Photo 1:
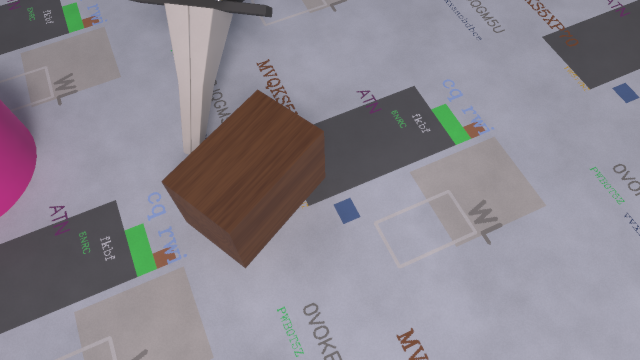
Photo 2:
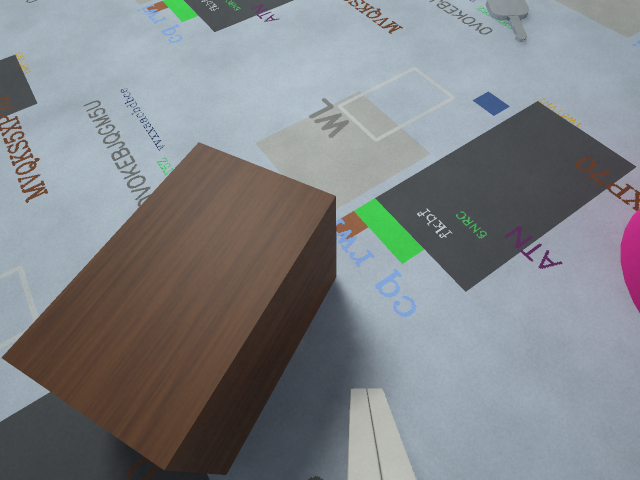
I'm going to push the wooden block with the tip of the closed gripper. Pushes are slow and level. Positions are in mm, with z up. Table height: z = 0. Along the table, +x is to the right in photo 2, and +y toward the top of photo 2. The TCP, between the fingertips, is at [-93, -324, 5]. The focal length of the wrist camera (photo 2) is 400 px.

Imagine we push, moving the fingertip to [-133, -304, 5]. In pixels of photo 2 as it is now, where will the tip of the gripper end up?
[252, 339]

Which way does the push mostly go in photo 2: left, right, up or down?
left

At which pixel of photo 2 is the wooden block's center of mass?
[212, 306]

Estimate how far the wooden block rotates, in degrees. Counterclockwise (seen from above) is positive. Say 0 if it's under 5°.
0

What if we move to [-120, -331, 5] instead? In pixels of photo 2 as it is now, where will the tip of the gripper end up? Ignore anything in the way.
[286, 421]
